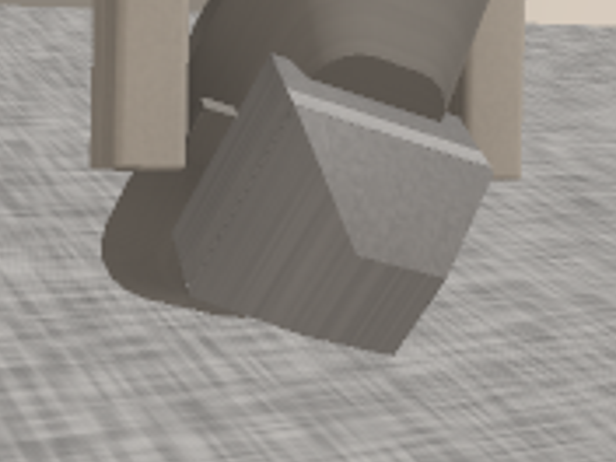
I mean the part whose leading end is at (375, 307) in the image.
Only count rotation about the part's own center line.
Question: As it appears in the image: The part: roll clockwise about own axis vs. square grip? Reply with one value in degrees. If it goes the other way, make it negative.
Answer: 15.9

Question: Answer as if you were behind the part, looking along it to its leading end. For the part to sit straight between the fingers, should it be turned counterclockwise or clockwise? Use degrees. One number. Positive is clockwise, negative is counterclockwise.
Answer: 15.9

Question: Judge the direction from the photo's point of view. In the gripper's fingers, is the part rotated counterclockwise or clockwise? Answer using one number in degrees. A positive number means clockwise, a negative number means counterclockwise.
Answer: 15.9

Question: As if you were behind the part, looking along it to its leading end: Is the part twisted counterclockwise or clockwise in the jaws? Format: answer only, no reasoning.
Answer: Counterclockwise
